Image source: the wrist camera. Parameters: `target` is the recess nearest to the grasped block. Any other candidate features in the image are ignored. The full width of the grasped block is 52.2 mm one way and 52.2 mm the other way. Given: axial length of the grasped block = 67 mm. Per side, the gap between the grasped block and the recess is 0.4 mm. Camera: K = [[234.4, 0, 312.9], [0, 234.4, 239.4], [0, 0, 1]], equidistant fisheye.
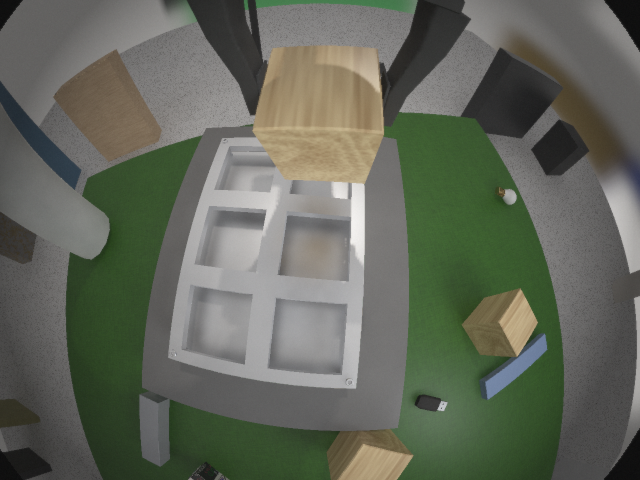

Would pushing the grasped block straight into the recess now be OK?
Not yet. Tilt the grasped block's top 5 degrees right and 17 degrees away from the camera, pivoting on its leading end. Shift the grasped block 1.4 mm left and 16.2 mm away from the camera. Then push it straight in.

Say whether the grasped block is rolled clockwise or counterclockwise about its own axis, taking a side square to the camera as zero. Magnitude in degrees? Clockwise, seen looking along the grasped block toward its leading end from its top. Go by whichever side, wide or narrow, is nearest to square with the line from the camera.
8 degrees clockwise

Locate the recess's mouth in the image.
(322, 171)

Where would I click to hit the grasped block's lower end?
(327, 146)

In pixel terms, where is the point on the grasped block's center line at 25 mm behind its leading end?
(325, 127)

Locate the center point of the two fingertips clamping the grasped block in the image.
(321, 108)

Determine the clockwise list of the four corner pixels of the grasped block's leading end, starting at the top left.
(294, 115), (363, 118), (363, 182), (286, 178)

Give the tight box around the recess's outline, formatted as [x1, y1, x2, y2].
[289, 147, 351, 199]

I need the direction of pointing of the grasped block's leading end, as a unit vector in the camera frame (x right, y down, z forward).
[0.09, 0.07, 0.99]

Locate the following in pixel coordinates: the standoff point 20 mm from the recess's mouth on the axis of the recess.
(324, 157)

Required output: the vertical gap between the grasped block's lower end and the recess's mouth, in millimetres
51.0

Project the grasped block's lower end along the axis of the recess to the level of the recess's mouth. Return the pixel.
(322, 186)
